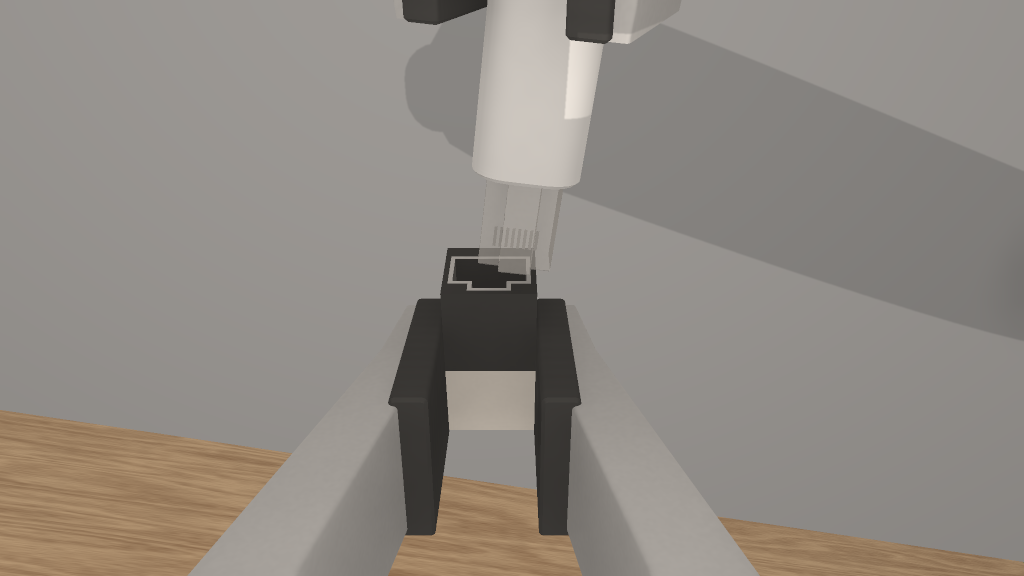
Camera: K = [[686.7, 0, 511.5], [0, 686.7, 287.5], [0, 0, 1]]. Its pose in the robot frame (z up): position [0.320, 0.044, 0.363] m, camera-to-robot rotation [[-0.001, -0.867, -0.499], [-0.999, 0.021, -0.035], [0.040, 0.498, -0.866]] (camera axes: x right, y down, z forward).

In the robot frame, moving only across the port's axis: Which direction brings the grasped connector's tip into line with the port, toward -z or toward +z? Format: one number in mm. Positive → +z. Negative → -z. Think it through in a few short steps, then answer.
Move to the right ≈ -4.0 mm, along [0.00, -1.00, 0.02]
Move away from the viewer ≈ 3.2 mm, along [0.04, -0.02, -1.00]
z: -4.0 × 0.02 + 3.2 × -1.0 = -3.3 mm
So: -3.3
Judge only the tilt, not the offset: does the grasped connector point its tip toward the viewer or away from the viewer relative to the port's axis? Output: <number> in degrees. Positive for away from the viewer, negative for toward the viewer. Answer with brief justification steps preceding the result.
If it were straight, the grasped connector would be seen about 60° from end-on
It's seen about 64° from end-on
Its rear end leans 64 - 60 = 4° away from the viewer, so its tip points toward the viewer
So: -4
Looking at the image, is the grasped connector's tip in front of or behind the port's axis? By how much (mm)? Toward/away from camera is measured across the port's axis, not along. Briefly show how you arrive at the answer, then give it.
Tip at [513, 259], port at [490, 269]
Gap along the axis ≈ 3.9 mm
Pushed straight in, it lands at [513, 279]
Its miss has a component of 9.9 px toward the viewer
Scale that way ≈ 3.08 px/mm
Offset = 9.9 / 3.08 = 3.2 mm
So: 3.2 mm in front
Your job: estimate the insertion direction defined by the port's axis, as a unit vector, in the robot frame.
[-1.00, 0.00, -0.04]
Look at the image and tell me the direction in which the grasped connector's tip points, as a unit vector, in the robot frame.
[-0.99, 0.12, 0.02]
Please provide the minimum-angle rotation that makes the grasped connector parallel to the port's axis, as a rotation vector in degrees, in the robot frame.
[0, -4, 7]
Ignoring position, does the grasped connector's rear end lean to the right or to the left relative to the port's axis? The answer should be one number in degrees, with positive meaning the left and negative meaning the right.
-7
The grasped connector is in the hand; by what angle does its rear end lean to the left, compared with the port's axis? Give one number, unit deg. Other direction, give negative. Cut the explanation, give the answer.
-7
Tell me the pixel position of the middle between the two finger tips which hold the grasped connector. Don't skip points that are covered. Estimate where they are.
[540, 14]
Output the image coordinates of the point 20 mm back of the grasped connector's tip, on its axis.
[529, 140]
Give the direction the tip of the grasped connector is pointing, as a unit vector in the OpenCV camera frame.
[-0.12, 0.87, 0.47]
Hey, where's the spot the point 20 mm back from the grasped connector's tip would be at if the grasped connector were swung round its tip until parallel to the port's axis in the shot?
[514, 142]
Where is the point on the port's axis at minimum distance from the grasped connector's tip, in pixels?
[489, 249]
